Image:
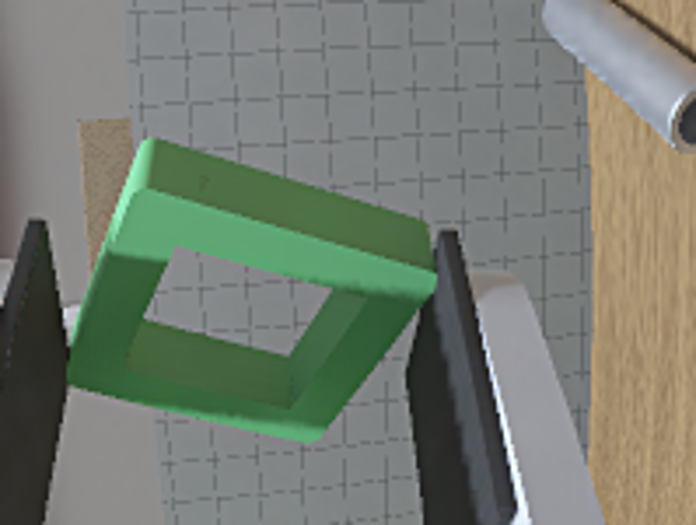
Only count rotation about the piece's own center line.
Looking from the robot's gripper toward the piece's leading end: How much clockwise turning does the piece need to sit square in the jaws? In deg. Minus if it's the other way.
-20
